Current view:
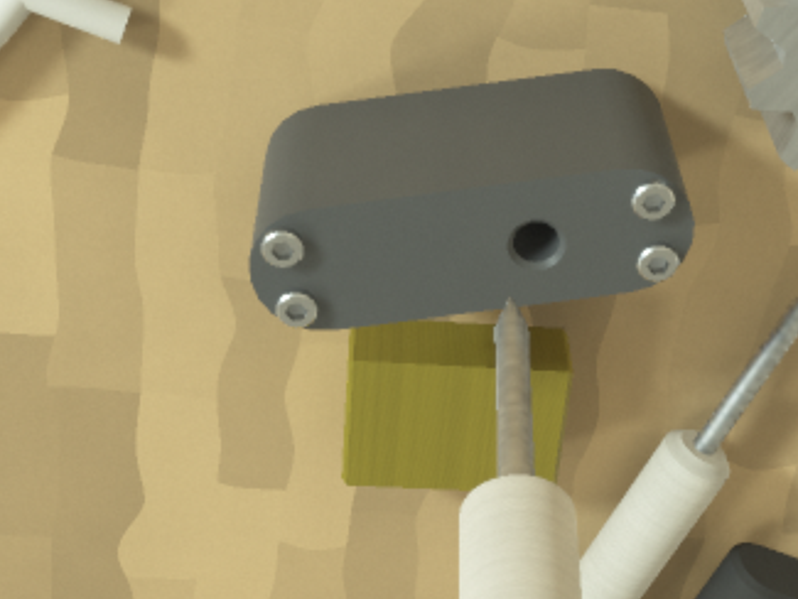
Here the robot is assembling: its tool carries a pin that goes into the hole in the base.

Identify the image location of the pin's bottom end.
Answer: (510, 298)

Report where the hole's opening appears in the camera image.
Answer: (536, 245)

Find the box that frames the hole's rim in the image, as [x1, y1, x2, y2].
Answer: [513, 224, 559, 265]

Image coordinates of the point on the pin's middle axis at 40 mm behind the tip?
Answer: (517, 522)

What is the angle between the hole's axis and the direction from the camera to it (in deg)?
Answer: 30.8°

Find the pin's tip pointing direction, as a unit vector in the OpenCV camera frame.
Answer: [-0.02, -0.63, 0.77]

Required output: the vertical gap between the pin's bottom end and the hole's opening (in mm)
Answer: 15.1 mm

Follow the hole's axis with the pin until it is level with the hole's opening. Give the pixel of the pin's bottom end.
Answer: (504, 238)

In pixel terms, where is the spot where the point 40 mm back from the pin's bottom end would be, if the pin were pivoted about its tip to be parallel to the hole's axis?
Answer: (530, 498)

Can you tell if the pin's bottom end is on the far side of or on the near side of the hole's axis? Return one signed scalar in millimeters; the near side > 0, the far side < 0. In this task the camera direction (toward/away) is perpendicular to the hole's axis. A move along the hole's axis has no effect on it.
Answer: 1.6

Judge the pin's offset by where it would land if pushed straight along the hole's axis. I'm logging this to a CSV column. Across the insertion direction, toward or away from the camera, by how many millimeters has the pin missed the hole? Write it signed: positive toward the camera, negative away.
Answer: 1.6

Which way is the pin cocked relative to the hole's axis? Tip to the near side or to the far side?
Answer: near side

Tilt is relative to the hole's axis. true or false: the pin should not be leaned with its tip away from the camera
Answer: false

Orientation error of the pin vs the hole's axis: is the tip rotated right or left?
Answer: right

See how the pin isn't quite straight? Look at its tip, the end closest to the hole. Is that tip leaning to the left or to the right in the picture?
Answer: Right
